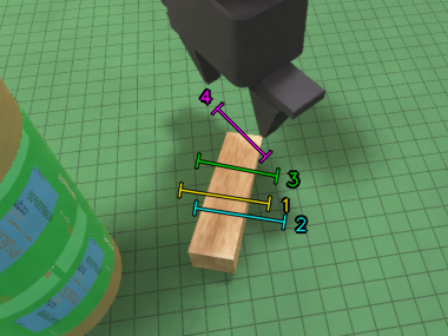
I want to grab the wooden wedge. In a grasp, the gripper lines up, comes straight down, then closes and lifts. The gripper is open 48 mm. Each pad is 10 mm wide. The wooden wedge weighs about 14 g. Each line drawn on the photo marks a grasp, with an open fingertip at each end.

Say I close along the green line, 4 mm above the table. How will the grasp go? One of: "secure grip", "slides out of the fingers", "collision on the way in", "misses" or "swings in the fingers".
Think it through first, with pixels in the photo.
Open fingertips: (198, 160) and (276, 176)
Way in: clear.
The fingers overlap it by 5 mm from their tips.
Width at the pads: 22 mm
Once gripped, the pads press on it head-on.
Weight: about 14 g
Center of mass: (226, 208), 27 mm horizontally from the middle of where it's gripped
The pads can hold that.
Answer: secure grip
